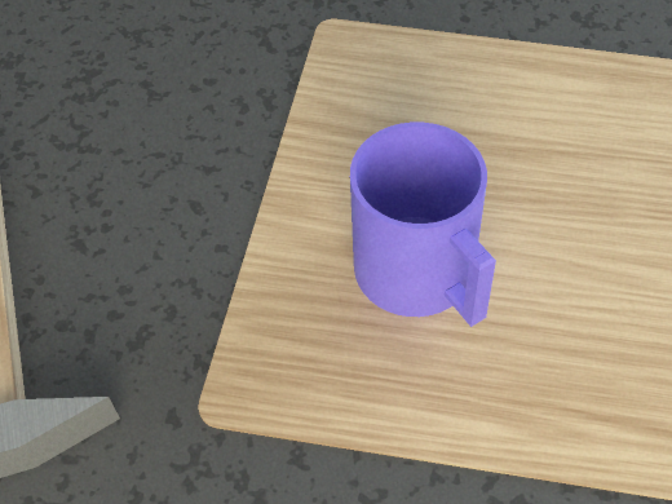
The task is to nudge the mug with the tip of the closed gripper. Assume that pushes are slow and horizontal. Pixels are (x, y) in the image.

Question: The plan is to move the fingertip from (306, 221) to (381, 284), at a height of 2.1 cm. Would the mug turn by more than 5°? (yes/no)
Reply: yes
